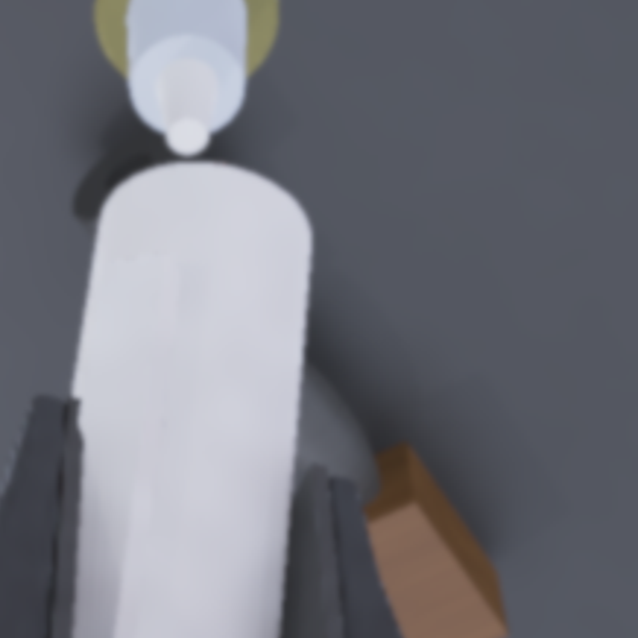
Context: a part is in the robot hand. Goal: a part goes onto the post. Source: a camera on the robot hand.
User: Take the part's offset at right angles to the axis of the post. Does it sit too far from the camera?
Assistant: No.
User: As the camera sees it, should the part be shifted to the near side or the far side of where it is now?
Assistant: the far side
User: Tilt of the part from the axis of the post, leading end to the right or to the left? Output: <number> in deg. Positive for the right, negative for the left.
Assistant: 6
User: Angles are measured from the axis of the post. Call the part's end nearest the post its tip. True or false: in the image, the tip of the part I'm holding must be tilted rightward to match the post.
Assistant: False
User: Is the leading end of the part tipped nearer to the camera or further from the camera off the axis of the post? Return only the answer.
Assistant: nearer
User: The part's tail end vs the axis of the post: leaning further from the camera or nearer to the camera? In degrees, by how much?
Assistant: further, 17°
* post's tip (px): [187, 136]
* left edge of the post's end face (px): [168, 136]
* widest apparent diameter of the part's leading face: 209 px
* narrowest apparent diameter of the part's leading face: 136 px
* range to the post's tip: 16.6 cm
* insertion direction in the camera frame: [0.00, -0.62, 0.78]
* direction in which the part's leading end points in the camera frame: [0.10, -0.82, 0.56]
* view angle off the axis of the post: 30°
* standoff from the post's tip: 20.3 mm
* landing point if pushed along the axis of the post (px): [203, 98]
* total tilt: 18°
